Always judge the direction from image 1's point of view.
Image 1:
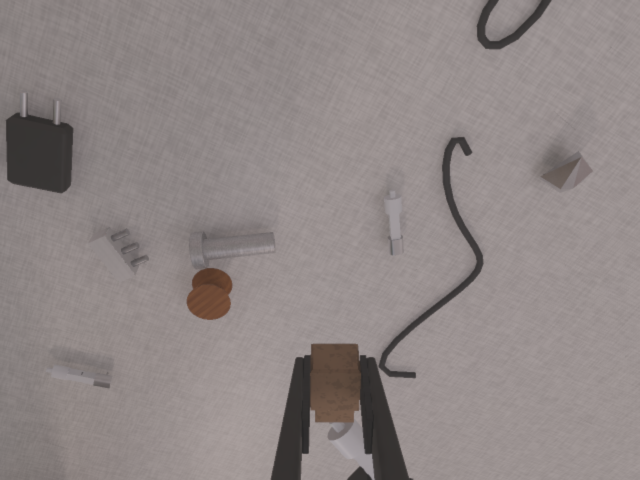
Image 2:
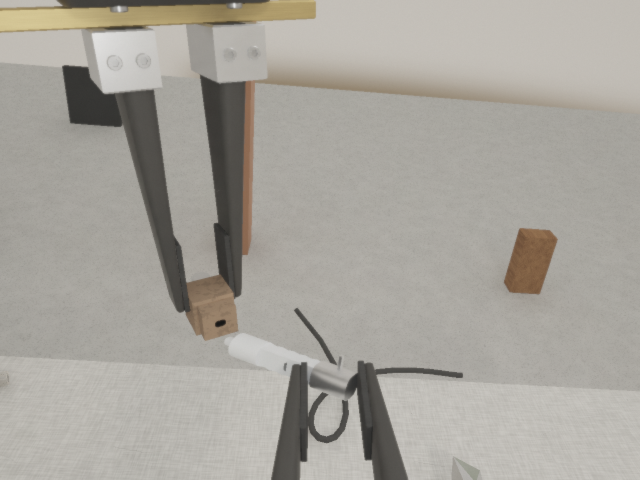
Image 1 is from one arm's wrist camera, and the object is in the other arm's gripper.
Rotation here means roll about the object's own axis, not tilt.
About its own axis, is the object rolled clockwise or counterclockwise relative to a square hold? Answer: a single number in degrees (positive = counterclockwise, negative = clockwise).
21
